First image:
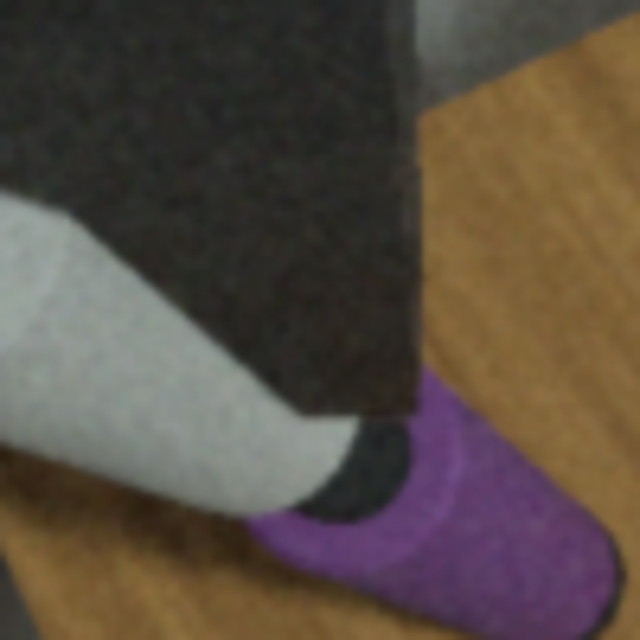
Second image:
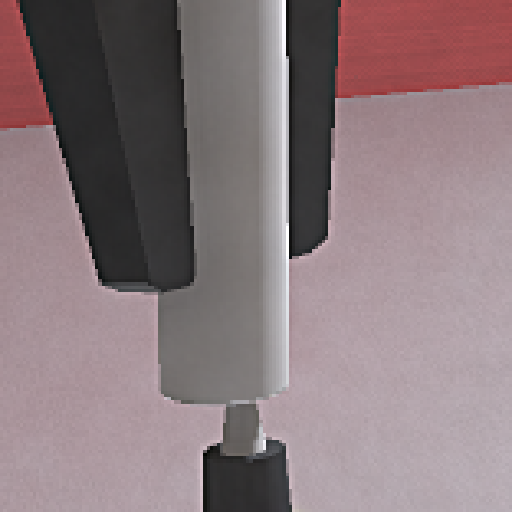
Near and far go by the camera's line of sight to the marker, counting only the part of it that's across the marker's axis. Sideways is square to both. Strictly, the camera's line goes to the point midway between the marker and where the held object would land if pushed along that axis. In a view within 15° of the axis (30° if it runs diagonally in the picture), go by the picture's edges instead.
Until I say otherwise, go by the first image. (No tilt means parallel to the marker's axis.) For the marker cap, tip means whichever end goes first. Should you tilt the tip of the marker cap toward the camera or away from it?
toward
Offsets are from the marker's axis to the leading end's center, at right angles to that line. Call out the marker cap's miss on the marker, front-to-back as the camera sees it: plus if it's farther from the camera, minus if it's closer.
+1.7 mm
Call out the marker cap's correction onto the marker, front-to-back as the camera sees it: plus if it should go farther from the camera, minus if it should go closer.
-1.7 mm
